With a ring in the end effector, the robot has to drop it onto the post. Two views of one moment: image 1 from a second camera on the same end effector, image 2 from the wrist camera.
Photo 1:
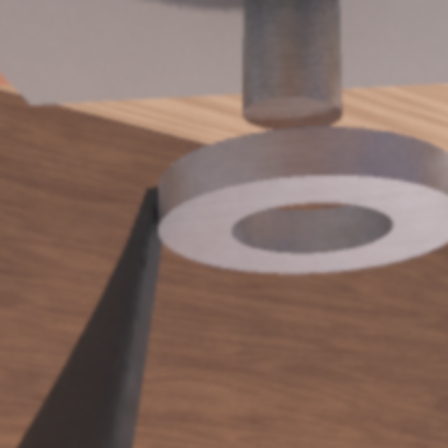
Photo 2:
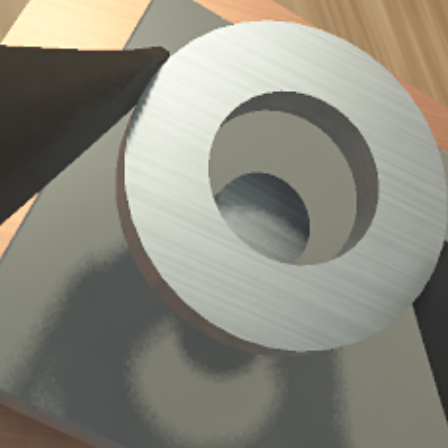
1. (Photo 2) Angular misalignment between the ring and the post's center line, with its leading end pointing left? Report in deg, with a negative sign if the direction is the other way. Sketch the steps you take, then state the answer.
Leading end at x=278, y=190
10 mm back along its center line: x=302, y=170
If it were straight, that would be at x=306, y=169
The difference has a component of 4.2 px left
At about 6.45 px/mm, that's 4.2 / 6.45 = 0.7 mm
Its back end leans asin(0.7 / 10) = 4° that way, so its leading end points right
Answer: -4
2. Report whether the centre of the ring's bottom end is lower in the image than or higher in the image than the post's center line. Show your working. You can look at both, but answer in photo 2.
Leading end at x=278, y=190, post at x=263, y=220
Gap along the axis ≈ 12.2 mm
Pushed straight on, it lands at x=249, y=212
Its miss has a component of 6.3 px up in the image
Scale that way ≈ 5.77 px/mm
Offset = 6.3 / 5.77 = 1.1 mm
Answer: higher
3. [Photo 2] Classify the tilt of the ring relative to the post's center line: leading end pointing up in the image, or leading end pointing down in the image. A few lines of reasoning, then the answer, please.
Leading end at x=278, y=190
10 mm back along its center line: x=302, y=170
If it were straight, that would be at x=306, y=169
The difference has a component of 2.0 px down in the image
At about 6.59 px/mm, that's 2.0 / 6.59 = 0.3 mm
Its back end leans asin(0.3 / 10) = 2° that way, so its leading end points up in the image
Answer: up
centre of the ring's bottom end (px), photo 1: x=309, y=184
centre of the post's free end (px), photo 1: x=292, y=115
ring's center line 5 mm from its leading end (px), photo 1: x=311, y=213
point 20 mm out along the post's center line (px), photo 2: x=316, y=183
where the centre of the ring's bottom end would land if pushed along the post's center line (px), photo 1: x=308, y=114
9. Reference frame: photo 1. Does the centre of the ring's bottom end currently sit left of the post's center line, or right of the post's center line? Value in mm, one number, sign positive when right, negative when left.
2.8
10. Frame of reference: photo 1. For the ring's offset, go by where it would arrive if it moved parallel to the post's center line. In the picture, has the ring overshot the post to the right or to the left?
It has overshot to the right.
